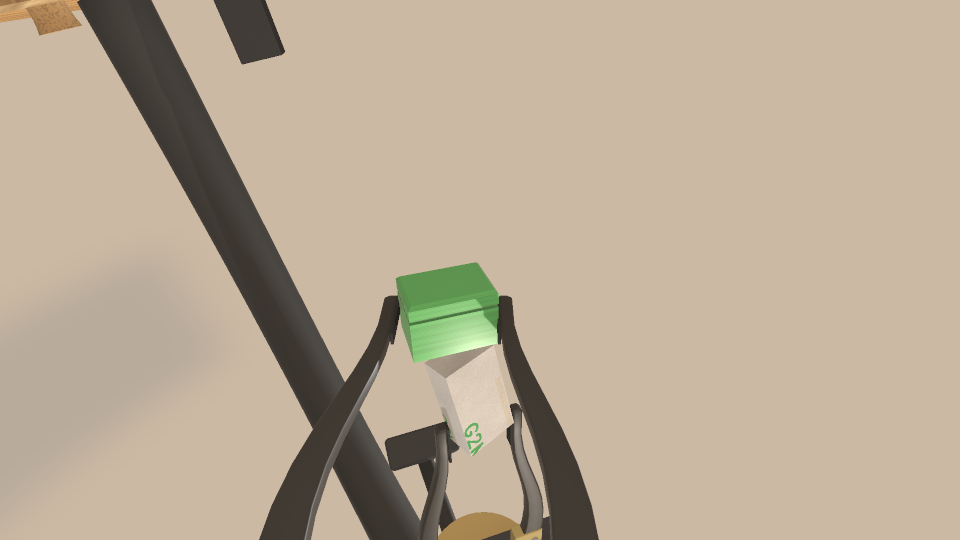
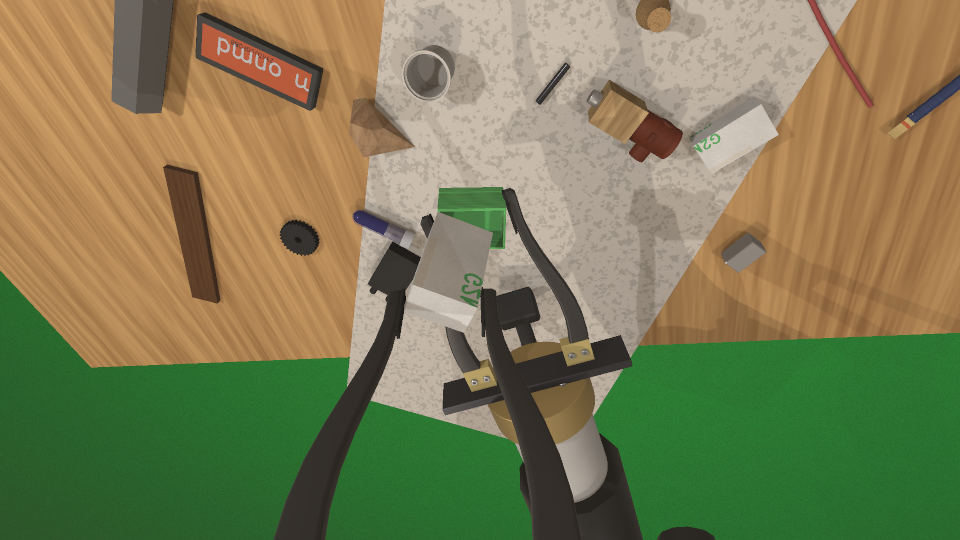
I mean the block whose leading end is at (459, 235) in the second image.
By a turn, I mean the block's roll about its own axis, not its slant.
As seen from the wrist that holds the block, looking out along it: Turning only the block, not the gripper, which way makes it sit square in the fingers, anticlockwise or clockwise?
anticlockwise
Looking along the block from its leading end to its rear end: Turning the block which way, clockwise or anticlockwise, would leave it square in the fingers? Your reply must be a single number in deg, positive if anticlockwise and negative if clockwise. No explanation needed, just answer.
-20
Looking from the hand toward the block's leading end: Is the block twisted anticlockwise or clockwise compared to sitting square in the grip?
clockwise
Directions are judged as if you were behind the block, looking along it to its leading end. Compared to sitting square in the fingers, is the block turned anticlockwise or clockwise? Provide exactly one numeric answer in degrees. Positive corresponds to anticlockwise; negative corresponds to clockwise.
-20
